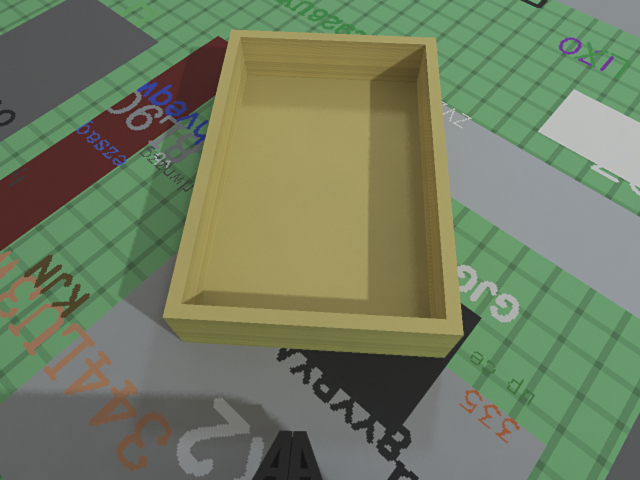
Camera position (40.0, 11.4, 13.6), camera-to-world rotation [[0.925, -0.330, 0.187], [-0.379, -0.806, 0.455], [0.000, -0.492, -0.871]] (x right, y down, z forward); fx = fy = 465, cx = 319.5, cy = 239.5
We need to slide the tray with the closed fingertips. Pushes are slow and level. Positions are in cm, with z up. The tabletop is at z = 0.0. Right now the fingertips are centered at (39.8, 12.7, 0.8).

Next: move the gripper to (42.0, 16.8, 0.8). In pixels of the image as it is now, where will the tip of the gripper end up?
(312, 279)

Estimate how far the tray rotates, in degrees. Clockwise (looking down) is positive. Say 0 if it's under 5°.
0
